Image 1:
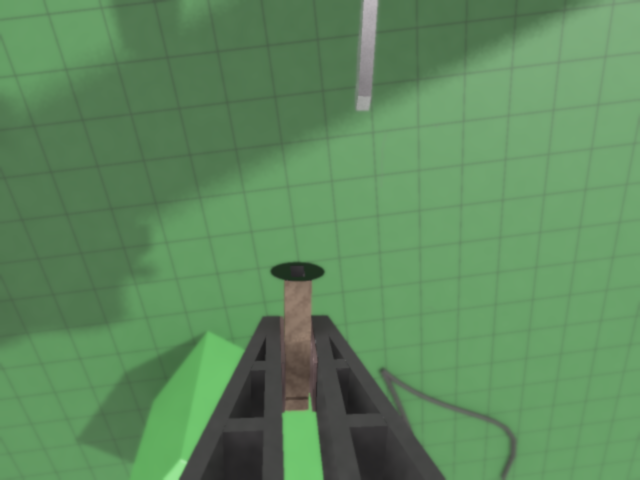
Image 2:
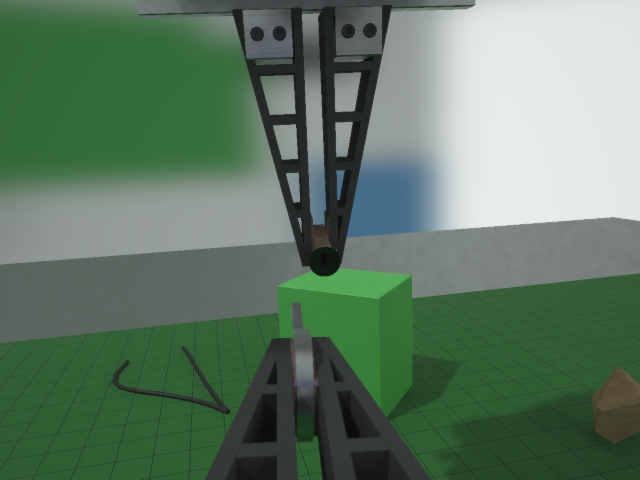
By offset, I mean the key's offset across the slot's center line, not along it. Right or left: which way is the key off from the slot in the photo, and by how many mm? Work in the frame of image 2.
Left, 13.3 mm
